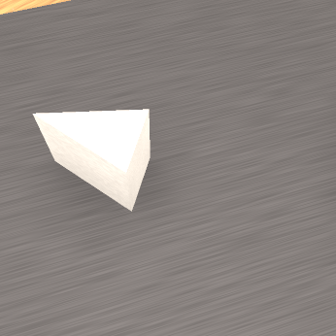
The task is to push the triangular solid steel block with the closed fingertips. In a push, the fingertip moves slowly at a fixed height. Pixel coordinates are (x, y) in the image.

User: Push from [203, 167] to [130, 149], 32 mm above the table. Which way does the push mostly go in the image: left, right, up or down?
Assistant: left

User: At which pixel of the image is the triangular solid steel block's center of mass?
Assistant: [107, 155]

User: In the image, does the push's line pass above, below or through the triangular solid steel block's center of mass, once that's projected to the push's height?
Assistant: Through it

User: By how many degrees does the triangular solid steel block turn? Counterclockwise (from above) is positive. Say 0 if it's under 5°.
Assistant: 0
